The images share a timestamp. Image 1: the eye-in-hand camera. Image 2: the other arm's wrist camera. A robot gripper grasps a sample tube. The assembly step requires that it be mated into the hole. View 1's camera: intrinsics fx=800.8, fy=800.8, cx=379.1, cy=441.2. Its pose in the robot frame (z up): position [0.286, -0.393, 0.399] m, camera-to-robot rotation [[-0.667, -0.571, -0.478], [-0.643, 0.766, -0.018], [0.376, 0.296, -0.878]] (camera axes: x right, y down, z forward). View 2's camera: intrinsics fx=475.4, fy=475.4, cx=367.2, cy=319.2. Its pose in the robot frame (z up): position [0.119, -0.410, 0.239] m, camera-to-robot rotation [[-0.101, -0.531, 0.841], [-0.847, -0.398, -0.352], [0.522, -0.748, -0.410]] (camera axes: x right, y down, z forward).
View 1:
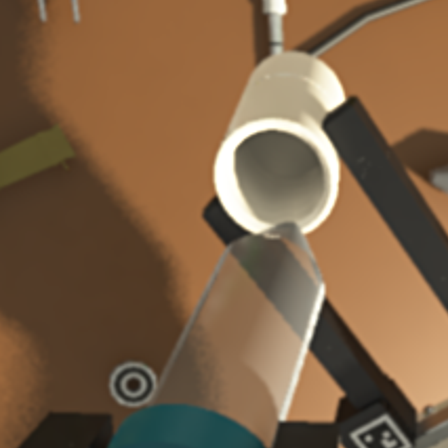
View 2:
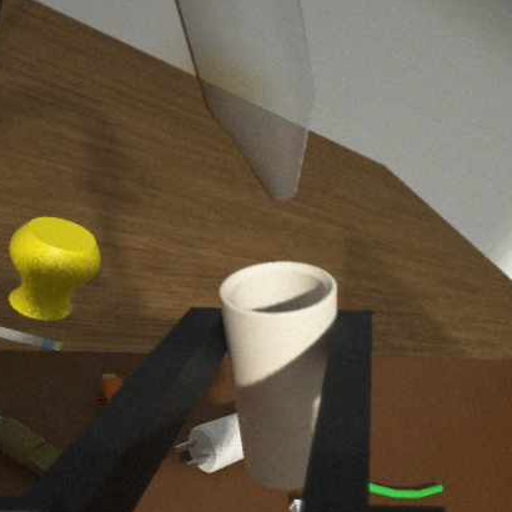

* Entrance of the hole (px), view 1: (275, 181)
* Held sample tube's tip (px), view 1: (290, 232)
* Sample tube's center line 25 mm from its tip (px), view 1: (267, 289)
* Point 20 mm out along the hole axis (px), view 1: (267, 211)
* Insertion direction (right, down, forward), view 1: [0.00, -0.63, 0.77]
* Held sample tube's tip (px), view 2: (283, 196)
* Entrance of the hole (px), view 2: (279, 285)
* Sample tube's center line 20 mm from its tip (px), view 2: (263, 109)
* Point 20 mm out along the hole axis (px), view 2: (274, 218)
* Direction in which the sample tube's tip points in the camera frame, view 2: [0.13, 0.84, 0.52]
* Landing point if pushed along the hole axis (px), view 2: (289, 294)
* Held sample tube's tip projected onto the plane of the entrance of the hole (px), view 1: (298, 189)

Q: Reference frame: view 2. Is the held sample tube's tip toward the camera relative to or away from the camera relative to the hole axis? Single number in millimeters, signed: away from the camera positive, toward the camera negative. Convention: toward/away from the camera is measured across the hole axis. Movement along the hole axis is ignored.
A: -6

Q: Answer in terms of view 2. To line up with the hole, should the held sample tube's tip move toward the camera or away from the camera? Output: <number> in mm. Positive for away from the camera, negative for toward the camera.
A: 6

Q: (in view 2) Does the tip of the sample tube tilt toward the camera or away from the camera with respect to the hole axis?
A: Toward

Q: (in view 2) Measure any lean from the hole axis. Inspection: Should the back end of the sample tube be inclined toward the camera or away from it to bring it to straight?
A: The back end should be inclined 2° toward the camera.

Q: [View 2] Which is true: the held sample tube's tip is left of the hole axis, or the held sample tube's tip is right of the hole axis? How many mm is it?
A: 3 mm right

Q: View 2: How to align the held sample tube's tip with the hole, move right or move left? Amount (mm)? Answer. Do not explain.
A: 3 mm left

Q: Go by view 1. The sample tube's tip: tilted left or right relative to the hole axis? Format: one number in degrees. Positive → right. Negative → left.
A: 6

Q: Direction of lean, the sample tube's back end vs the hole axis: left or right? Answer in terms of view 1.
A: Left
